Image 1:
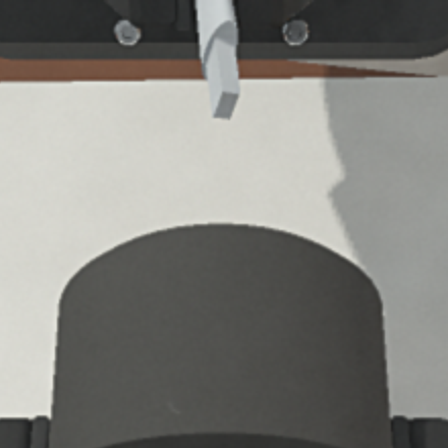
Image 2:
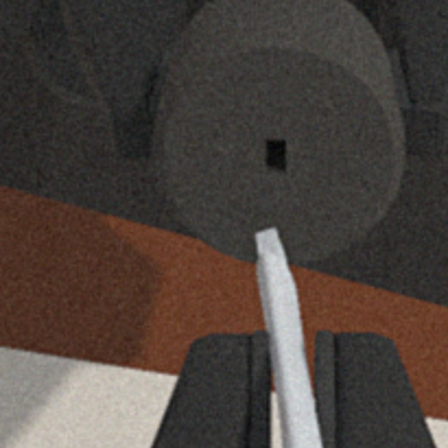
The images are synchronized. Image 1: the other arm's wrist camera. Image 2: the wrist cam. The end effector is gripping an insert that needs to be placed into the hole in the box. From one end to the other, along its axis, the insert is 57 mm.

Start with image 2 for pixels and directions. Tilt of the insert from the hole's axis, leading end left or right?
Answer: Left

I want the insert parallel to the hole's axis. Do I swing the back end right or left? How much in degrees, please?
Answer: Left, 5.7 degrees

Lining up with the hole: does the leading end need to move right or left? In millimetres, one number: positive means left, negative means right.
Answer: 0

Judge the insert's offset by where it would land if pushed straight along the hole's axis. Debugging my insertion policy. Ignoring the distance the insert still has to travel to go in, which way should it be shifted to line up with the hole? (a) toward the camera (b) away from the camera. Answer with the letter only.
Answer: b

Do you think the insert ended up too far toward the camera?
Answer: Yes

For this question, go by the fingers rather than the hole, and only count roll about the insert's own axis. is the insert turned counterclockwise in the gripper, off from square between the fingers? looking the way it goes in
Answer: yes

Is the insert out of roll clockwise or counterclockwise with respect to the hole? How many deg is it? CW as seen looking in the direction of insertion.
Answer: Counterclockwise, 16.2 degrees

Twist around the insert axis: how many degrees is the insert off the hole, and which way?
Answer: 16.2°, counterclockwise

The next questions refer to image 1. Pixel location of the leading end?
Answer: (226, 106)

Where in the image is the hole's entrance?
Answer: (224, 305)

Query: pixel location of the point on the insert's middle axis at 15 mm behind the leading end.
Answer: (214, 11)

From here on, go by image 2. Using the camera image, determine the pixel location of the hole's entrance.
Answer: (275, 156)

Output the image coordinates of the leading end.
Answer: (270, 245)

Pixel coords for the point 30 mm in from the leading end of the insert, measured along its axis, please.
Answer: (298, 419)

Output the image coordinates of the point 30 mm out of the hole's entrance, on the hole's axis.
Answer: (273, 277)

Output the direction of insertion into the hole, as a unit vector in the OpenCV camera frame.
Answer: [0.00, -0.68, 0.73]

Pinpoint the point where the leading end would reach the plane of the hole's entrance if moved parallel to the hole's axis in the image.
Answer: (273, 144)

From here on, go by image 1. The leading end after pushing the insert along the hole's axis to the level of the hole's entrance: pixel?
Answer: (226, 296)

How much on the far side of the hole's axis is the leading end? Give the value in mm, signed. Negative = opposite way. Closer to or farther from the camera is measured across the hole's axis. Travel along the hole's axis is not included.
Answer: -2

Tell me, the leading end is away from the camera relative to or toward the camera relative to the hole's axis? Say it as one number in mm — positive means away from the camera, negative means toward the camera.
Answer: -2
